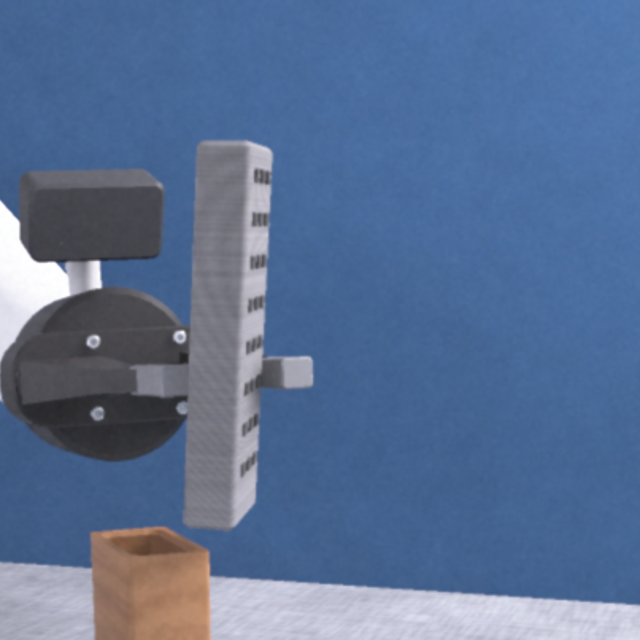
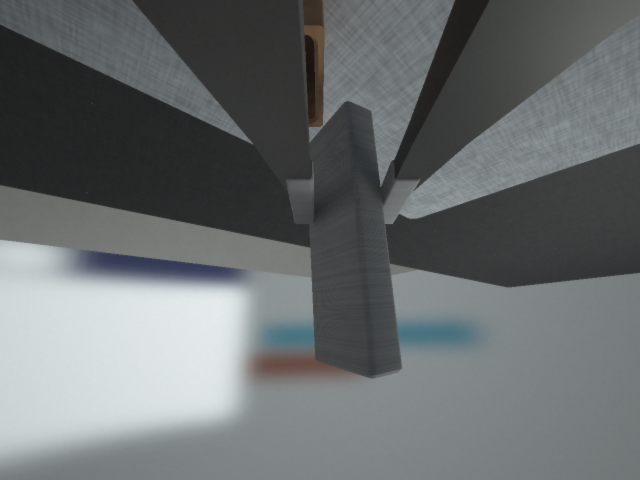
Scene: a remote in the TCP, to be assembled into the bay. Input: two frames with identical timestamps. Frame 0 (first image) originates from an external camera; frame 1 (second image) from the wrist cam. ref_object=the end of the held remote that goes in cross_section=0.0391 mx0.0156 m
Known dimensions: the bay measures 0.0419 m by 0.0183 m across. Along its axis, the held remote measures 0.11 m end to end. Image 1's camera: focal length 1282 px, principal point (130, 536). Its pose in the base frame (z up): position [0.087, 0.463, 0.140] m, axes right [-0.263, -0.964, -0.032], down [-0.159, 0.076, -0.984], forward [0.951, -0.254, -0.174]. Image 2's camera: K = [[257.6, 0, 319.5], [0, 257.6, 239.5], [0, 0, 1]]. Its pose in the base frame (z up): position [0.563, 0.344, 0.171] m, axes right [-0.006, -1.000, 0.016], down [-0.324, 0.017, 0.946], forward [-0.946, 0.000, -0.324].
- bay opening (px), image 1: (147, 541)
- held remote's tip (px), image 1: (220, 515)
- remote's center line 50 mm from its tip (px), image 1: (227, 353)
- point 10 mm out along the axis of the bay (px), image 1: (146, 510)
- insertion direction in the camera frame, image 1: [0.03, 0.98, 0.17]
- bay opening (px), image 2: (294, 86)
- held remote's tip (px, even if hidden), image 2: (335, 129)
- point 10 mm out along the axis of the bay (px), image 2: (294, 103)
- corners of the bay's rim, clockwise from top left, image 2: (265, 37), (314, 37), (315, 121), (281, 121)
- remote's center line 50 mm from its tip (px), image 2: (342, 224)
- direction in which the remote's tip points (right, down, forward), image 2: [-0.05, -0.97, 0.24]
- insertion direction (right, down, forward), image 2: [-0.02, -0.95, 0.32]
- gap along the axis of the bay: 9.3 mm
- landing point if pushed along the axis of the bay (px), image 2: (334, 115)
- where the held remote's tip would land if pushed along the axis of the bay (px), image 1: (220, 545)

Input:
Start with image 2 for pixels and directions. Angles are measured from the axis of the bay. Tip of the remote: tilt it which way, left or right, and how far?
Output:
2° to the right

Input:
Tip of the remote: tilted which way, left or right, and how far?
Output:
2° to the left

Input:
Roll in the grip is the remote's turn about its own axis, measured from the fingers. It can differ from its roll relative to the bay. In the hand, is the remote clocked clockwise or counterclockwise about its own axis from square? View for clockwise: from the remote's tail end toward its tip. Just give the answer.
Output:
clockwise

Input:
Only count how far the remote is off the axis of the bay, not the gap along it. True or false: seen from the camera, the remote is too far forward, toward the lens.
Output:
False

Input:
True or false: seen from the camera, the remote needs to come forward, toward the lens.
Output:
True

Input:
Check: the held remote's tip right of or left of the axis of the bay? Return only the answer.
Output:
right

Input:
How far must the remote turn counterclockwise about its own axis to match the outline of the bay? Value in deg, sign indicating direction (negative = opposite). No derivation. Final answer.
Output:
30

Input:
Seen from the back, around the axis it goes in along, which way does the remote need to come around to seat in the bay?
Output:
Counterclockwise

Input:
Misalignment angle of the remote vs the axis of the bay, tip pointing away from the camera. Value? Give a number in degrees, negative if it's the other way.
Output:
-5

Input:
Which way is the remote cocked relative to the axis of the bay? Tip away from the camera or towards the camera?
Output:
towards
